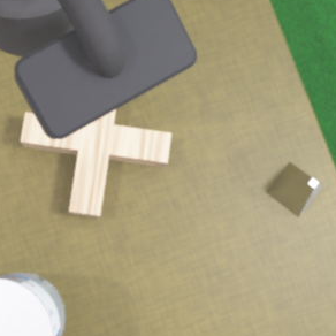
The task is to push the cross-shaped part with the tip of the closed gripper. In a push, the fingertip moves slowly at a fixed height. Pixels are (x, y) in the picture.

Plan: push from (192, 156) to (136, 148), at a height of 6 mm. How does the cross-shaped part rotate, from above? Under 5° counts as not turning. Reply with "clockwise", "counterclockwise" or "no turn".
no turn
